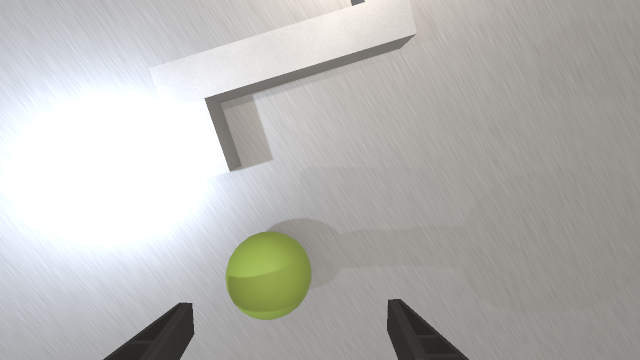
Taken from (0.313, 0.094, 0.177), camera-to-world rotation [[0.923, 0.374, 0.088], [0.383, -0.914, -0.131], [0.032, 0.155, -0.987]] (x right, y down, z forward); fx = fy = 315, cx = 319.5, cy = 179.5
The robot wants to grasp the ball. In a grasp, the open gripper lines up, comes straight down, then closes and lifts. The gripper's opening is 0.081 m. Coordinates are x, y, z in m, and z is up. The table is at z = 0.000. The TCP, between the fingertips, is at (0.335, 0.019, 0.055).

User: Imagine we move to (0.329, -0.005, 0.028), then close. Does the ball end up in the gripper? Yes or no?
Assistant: No

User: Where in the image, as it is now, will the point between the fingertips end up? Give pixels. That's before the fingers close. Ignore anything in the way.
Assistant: (266, 323)

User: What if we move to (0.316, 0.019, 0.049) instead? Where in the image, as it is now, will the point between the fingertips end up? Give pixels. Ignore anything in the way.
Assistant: (251, 294)

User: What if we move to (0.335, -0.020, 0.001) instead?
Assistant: (272, 320)

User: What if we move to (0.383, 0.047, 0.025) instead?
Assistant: (400, 268)

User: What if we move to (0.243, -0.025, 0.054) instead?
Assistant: (44, 331)

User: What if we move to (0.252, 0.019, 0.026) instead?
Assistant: (134, 224)
